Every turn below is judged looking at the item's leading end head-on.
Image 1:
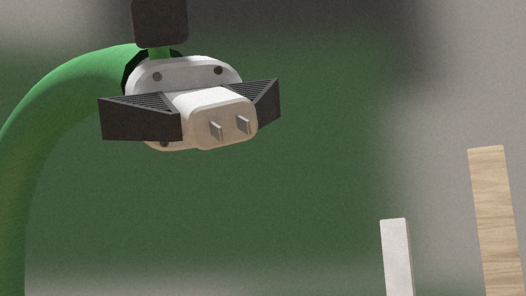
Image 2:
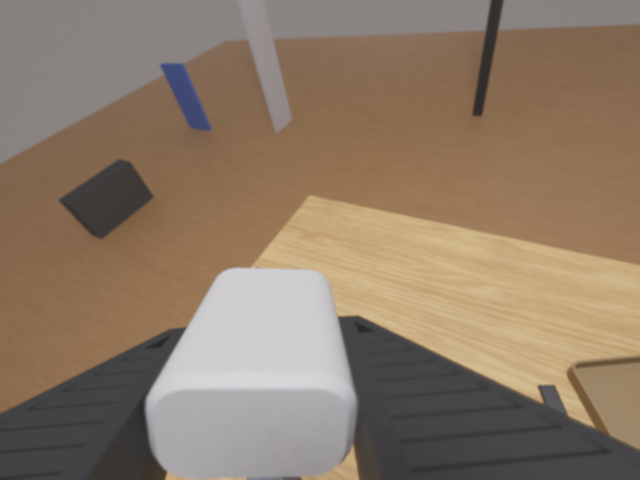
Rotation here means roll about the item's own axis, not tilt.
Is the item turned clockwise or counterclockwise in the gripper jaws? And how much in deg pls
Counterclockwise, 5°

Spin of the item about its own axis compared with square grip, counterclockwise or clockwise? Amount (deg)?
Counterclockwise, 5°
